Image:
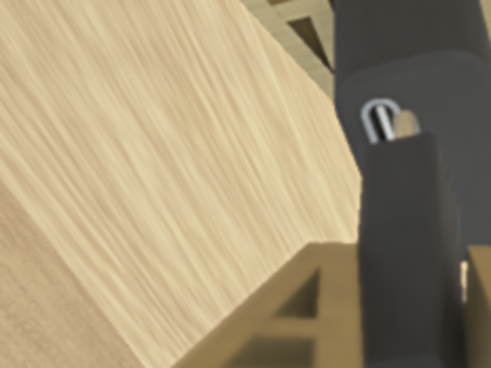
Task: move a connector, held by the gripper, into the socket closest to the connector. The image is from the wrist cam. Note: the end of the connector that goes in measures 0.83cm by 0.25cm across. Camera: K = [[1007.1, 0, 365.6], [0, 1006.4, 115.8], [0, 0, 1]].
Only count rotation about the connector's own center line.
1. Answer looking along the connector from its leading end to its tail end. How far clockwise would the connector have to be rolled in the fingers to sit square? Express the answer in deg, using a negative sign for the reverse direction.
-18.3

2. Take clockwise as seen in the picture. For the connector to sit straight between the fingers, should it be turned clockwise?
yes

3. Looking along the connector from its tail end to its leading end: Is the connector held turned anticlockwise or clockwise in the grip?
anticlockwise

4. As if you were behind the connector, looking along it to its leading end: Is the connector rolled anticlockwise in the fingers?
yes
